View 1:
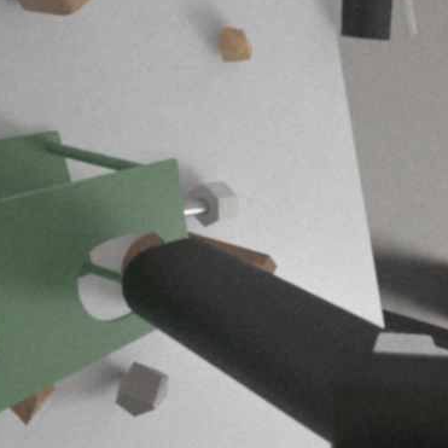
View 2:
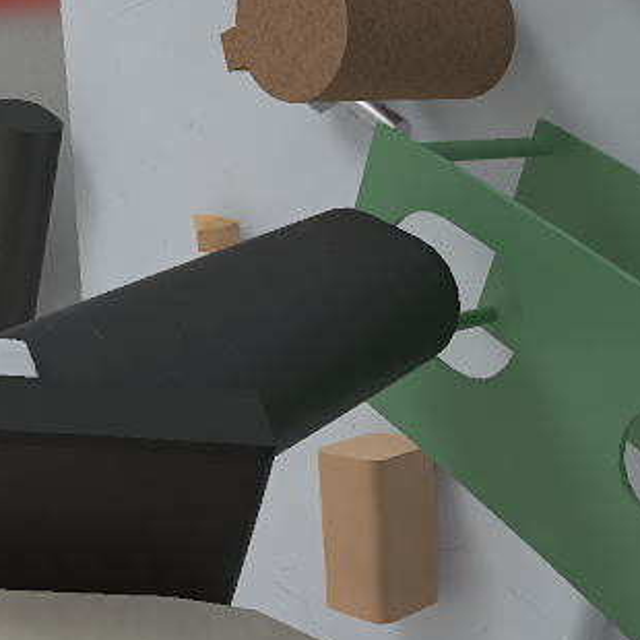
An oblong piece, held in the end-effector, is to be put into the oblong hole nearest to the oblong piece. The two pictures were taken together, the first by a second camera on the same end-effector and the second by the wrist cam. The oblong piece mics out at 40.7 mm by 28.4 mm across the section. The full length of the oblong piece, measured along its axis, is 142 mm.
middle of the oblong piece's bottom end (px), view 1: (174, 278)
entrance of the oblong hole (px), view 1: (129, 276)
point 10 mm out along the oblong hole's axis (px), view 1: (149, 282)
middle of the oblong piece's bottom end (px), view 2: (376, 285)
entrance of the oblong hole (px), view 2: (445, 294)
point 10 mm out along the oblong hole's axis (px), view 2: (415, 300)
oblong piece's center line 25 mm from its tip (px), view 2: (312, 316)
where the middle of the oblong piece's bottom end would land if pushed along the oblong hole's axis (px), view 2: (420, 277)
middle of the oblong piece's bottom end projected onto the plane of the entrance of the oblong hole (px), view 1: (145, 269)
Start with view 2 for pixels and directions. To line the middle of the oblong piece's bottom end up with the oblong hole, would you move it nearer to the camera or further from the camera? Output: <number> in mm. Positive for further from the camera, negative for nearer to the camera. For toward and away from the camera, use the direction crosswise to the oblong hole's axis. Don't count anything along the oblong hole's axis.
-6.2
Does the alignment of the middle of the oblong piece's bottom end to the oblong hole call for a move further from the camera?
no
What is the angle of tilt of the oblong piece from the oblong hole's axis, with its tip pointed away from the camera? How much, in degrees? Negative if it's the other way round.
11
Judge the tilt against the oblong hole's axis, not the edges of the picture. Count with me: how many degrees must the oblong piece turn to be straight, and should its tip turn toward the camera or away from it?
11 degrees, toward the camera.
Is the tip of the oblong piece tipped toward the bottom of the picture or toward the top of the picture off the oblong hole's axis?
up
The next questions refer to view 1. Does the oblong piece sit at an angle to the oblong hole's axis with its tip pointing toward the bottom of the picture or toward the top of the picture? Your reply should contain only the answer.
up
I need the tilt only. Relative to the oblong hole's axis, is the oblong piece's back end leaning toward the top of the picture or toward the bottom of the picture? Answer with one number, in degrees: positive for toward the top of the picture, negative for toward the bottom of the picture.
-8
